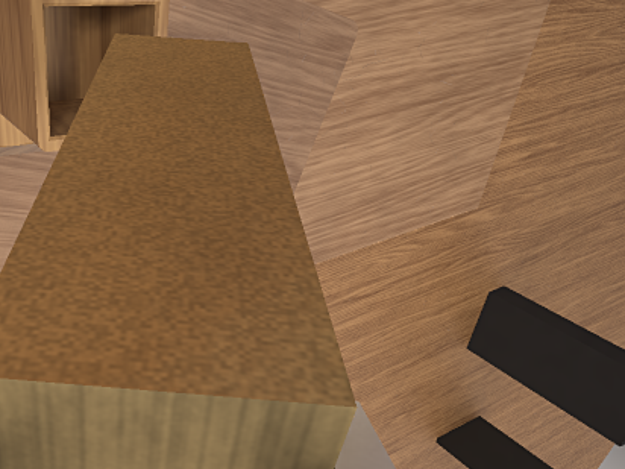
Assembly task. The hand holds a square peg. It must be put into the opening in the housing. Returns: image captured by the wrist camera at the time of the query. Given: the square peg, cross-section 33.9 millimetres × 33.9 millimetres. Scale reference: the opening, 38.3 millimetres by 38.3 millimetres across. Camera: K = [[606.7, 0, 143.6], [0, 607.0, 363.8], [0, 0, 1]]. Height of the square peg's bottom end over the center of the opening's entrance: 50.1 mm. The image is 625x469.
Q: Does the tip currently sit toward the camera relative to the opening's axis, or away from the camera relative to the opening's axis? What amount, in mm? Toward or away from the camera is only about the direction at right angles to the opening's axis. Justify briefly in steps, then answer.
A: Tip at (175, 107), opening at (103, 72)
Gap along the axis ≈ 50.1 mm
Pushed straight in, it lands at (97, 66)
Its miss has a component of 7.6 px toward the camera
Scale that way ≈ 2.78 px/mm
Offset = 7.6 / 2.78 = 2.7 mm
Answer: 2.7 mm toward
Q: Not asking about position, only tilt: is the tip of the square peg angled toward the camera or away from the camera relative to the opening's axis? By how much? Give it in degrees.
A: 29° away
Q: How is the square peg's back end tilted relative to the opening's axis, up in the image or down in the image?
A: down
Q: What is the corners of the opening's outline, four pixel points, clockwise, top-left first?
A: (45, 7), (157, 5), (150, 126), (51, 137)
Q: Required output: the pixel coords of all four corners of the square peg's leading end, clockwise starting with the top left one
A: (115, 33), (248, 42), (229, 172), (112, 164)
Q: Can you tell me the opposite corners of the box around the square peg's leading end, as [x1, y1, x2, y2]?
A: [112, 33, 248, 172]
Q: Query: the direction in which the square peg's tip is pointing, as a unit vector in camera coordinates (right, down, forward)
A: [0.07, -0.63, 0.77]
